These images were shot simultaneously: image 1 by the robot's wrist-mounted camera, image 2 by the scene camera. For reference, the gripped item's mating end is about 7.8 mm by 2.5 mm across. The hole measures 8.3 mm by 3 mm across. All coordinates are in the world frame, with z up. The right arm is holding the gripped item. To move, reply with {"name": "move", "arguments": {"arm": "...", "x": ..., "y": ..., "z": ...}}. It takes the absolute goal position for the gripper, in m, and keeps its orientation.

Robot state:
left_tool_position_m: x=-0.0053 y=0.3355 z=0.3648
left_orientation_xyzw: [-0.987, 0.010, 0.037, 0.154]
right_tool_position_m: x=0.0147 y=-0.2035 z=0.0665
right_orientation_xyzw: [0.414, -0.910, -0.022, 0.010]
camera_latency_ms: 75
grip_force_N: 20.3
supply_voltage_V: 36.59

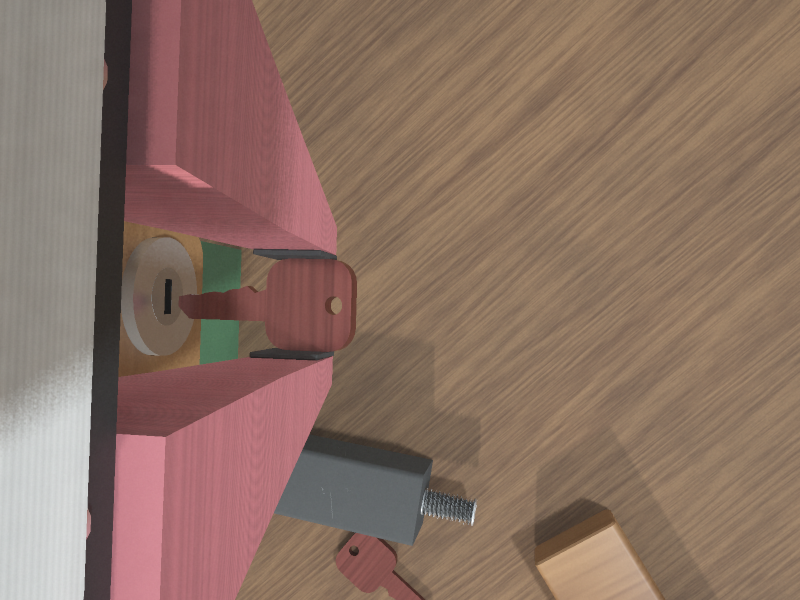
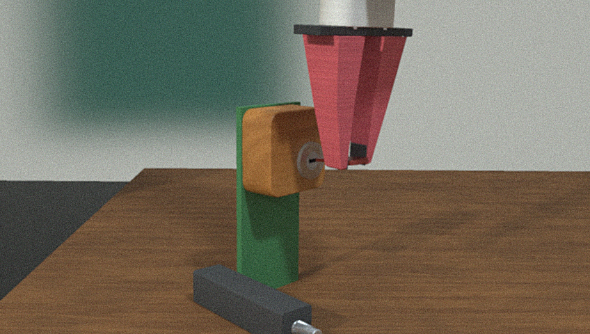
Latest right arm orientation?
[0.414, -0.910, -0.022, 0.010]

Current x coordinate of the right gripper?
0.0147
